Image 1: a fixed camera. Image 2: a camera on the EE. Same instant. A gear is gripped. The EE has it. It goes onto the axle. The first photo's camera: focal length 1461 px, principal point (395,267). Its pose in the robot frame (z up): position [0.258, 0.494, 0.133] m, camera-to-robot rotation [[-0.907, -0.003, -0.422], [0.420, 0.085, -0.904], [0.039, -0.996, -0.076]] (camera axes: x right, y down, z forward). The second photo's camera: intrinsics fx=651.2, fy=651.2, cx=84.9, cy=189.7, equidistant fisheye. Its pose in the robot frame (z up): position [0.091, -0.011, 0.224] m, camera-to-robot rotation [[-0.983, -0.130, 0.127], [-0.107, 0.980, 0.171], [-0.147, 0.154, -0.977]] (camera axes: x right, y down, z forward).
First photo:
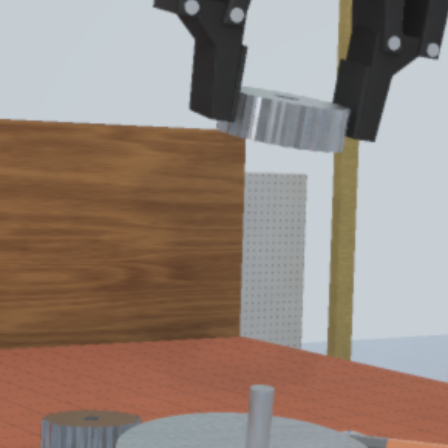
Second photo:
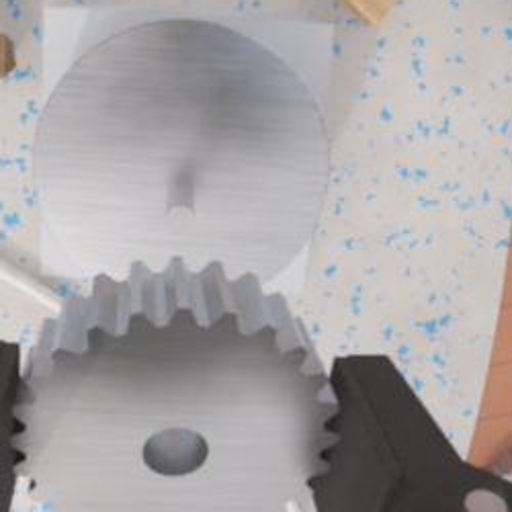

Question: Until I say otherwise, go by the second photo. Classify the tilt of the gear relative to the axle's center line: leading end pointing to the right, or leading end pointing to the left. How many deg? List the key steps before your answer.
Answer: Leading end at (171,389)
10 mm back along its center line: (174,432)
If it were straight, that would be at (168,430)
The difference has a component of 6.2 px to the right
At about 7.52 px/mm, that's 6.2 / 7.52 = 0.8 mm
Its tail end leans asin(0.8 / 10) = 5° that way, so its leading end points to the left
So: 5° left
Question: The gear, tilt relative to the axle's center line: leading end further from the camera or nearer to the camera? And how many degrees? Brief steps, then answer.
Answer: If it were straight, the gear would be seen about 34° from end-on
It's seen about 36° from end-on
Its tail end leans 36 - 34 = 2° further from the camera, so its leading end points nearer to the camera
So: 2° nearer
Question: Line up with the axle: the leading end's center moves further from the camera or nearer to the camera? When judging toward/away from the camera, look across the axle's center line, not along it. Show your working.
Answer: The second photo: leading end at (171,389), axle at (179,221)
The first photo: leading end at (279,139), axle at (262,388)
Let g be the gap along the axis, d the offset away from the second photo's camera, and s the offset to the right in the second photo
s ≈ 0.1 mm
In the second photo it looks 24.6 mm out along the axis: 0.32 g + 0.95 d = 24.6
In the first photo it looks 83.3 mm out along the axis: 0.96 g - 0.25 d + 0.12 s = 83.3
Solving: g = 86.0 mm, d = -3.1 mm
So: Further
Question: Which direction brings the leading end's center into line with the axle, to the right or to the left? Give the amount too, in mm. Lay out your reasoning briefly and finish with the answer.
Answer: Leading end at (171,389), axle at (179,221)
Gap along the axis ≈ 85.7 mm
Pushed straight on, it lands at (180,209)
Its miss has a component of 0.4 px to the right
Scale that way ≈ 3.72 px/mm
Offset = 0.4 / 3.72 = 0.1 mm
So: 0.1 mm left
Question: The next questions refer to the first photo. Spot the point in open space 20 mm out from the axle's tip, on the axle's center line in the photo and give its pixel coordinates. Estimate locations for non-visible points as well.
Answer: (267,331)
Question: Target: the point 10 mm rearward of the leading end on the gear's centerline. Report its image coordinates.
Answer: (284,109)
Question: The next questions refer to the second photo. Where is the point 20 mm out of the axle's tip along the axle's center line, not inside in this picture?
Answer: (178,248)
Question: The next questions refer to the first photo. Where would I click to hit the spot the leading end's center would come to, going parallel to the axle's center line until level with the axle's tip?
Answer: (258,385)
